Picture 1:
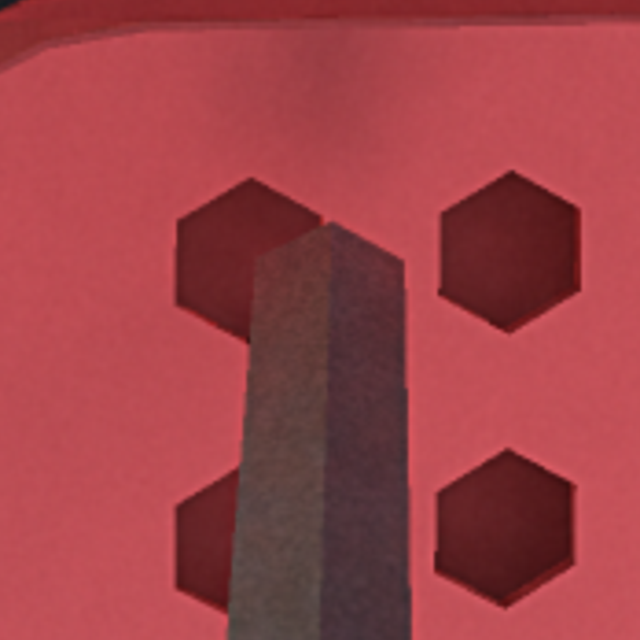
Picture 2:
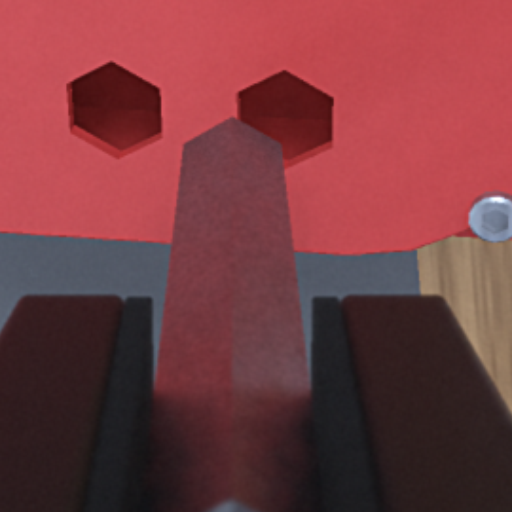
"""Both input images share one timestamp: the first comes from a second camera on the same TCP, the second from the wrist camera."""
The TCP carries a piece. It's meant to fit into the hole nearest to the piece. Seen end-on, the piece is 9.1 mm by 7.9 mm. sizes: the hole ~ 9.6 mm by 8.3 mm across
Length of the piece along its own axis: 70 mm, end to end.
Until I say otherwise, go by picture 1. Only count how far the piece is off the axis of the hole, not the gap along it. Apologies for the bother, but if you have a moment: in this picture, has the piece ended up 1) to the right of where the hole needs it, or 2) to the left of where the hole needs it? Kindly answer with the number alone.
1

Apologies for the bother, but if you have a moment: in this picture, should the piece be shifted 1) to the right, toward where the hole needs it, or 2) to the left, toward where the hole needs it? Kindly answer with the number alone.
2

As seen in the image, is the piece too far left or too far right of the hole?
Too far right

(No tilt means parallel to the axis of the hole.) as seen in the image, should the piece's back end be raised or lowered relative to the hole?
it should be raised.

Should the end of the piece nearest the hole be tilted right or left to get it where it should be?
left

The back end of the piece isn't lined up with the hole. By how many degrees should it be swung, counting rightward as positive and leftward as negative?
+9°
